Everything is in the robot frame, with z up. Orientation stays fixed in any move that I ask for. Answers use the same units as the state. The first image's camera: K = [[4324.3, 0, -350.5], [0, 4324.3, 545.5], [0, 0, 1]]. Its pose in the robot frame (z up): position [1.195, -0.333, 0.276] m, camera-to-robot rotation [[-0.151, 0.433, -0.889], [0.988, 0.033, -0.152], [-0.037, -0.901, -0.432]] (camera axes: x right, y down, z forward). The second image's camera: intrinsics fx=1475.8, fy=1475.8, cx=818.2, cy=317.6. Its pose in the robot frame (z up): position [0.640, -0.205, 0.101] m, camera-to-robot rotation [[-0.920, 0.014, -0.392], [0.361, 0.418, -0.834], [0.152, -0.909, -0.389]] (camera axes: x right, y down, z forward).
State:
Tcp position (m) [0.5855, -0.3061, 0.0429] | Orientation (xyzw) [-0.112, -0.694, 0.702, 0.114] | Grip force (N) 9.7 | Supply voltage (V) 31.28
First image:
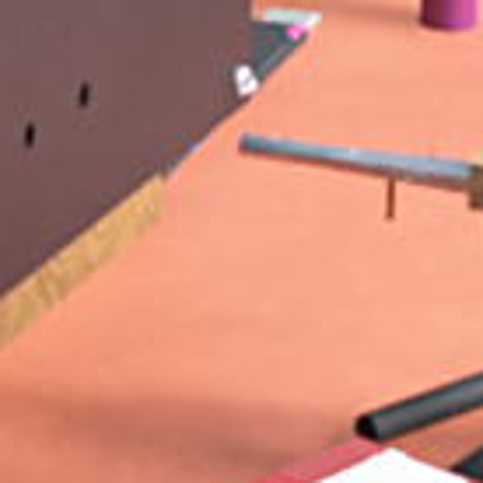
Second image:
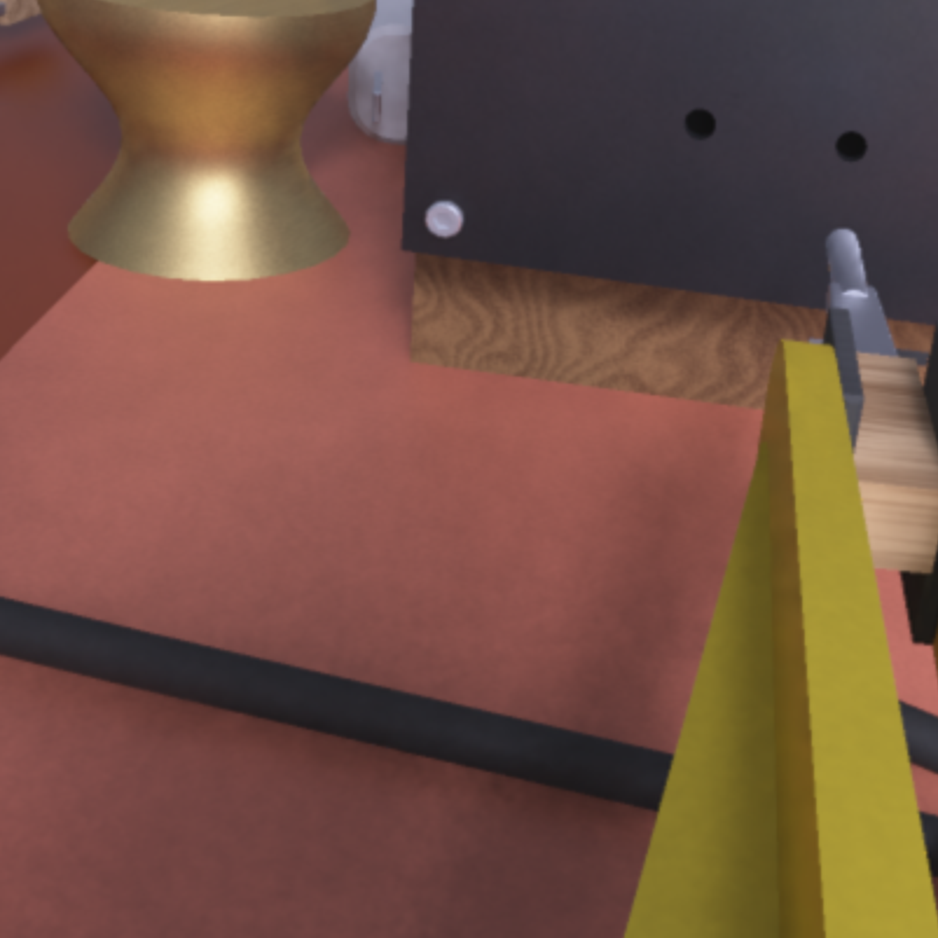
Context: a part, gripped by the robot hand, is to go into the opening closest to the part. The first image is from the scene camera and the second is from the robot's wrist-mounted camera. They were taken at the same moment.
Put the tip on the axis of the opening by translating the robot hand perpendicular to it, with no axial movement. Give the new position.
[0.5844, -0.3057, 0.0464]
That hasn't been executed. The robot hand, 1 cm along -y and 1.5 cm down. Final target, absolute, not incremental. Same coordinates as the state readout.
[0.5855, -0.3161, 0.0279]
